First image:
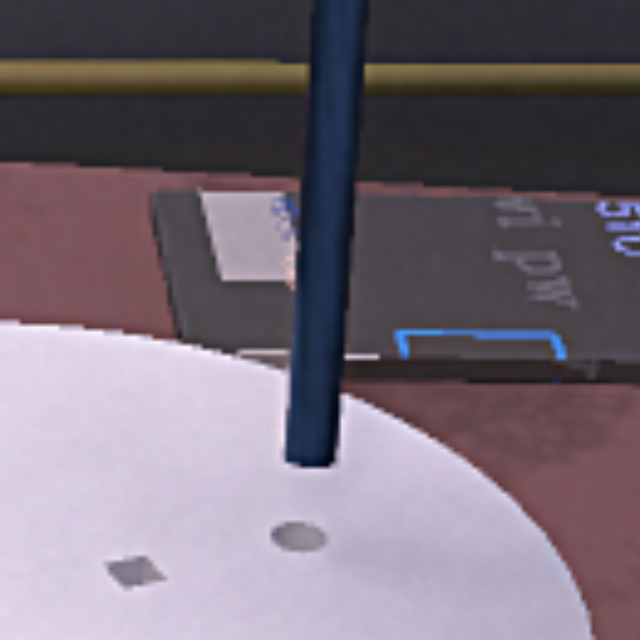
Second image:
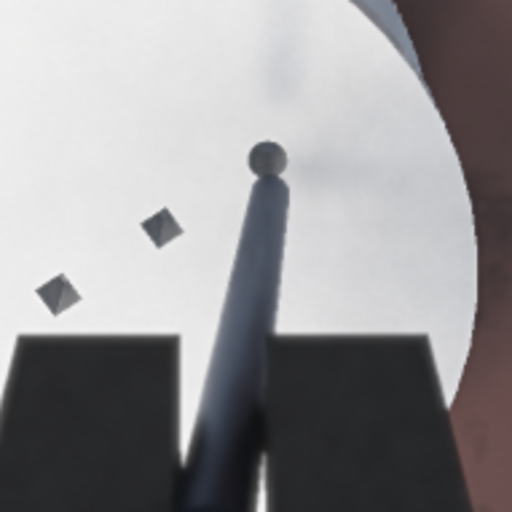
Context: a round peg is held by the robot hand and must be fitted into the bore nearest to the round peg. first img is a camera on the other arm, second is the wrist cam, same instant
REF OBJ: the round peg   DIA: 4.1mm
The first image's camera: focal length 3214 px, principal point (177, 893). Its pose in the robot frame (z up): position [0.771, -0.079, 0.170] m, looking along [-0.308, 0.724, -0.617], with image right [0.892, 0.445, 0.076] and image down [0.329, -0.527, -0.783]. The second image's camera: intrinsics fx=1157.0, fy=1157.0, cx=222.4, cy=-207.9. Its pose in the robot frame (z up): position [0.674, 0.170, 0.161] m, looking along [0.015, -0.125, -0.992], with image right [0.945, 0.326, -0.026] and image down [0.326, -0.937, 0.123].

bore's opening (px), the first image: (299, 537)
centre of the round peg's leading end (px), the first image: (310, 459)
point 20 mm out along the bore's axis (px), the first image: (326, 304)
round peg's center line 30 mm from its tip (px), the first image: (337, 56)
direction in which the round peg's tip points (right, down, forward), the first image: [-0.05, 0.91, 0.42]
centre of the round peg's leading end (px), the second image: (270, 194)
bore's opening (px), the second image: (267, 160)
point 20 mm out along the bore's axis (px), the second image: (270, 254)
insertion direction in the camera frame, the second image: [0.03, -0.12, 0.99]
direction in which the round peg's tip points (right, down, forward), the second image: [0.08, 0.10, 0.99]
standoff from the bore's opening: 7 mm
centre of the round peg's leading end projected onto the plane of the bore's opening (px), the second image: (269, 164)
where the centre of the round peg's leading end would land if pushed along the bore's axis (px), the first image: (301, 540)
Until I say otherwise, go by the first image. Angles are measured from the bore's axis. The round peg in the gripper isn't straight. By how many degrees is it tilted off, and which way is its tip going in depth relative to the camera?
13°, tip toward the camera
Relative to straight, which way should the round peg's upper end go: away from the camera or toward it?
Its upper end should go toward the camera.
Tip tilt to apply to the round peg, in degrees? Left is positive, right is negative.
+3°
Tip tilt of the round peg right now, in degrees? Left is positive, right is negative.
-3°
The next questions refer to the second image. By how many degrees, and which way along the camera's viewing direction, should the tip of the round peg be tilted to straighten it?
13° toward the camera
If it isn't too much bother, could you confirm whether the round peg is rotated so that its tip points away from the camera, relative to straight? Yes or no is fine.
Yes
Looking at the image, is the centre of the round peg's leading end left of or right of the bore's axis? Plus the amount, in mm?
0 mm
